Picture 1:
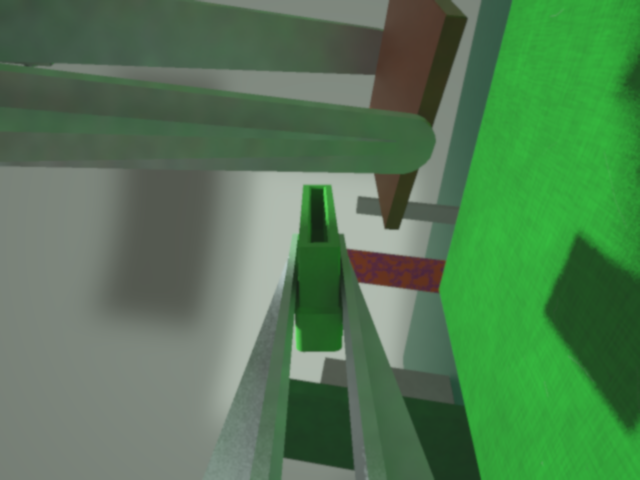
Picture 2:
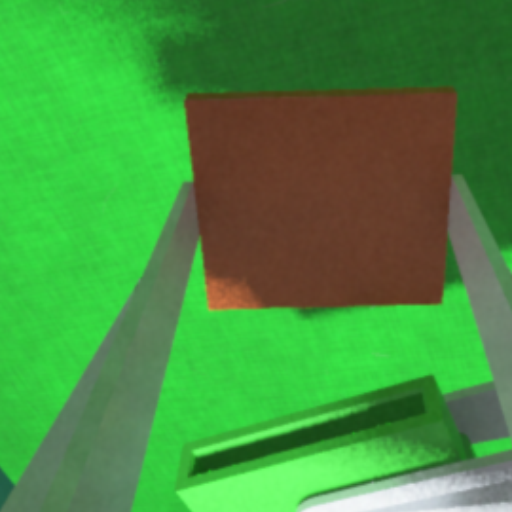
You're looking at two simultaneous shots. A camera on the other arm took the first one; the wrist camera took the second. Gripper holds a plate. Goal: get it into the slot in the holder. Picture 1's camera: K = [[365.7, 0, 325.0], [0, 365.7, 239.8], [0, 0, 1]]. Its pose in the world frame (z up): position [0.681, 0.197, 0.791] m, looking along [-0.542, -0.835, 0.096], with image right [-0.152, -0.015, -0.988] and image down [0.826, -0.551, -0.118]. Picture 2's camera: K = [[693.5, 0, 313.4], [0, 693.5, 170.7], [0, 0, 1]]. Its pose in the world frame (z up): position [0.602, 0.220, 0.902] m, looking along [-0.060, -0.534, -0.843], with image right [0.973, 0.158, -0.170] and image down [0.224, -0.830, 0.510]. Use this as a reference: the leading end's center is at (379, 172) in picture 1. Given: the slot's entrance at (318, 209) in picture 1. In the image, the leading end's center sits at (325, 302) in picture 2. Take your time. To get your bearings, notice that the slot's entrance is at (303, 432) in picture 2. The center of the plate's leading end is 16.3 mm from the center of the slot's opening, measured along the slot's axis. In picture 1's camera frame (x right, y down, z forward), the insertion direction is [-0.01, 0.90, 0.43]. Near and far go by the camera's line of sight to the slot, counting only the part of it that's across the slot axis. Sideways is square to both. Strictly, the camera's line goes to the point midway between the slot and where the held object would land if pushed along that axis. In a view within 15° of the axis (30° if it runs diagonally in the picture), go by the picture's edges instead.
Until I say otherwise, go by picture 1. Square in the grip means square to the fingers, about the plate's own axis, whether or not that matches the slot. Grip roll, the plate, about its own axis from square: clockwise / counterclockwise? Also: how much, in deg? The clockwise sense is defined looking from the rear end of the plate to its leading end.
0°
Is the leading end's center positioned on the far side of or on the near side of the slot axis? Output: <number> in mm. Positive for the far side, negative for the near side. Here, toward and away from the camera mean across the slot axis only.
-9.9
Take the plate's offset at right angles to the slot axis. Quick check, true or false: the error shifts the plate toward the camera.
True
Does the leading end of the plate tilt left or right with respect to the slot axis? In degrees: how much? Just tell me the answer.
left, 6°
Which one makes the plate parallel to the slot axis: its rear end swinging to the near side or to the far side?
far side
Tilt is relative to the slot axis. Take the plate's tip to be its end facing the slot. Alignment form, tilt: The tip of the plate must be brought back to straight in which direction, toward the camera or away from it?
The tip must be brought back 20° toward the camera.
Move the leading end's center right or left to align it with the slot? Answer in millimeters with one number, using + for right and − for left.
-19.5
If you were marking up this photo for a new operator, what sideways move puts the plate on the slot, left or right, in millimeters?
Left, 19.5 mm
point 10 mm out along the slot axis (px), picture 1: (318, 181)
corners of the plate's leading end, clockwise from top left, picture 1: (365, 129), (375, 130), (398, 230), (384, 230)
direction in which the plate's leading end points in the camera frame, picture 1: [-0.09, 0.69, 0.71]
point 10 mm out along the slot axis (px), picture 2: (285, 402)
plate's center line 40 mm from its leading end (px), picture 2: (321, 134)
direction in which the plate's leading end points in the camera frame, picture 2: [0.03, 0.89, 0.45]
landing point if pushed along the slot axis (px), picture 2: (351, 352)
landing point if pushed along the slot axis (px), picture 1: (375, 221)
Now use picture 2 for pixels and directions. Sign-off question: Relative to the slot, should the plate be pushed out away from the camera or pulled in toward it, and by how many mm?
In toward the camera, 13.2 mm
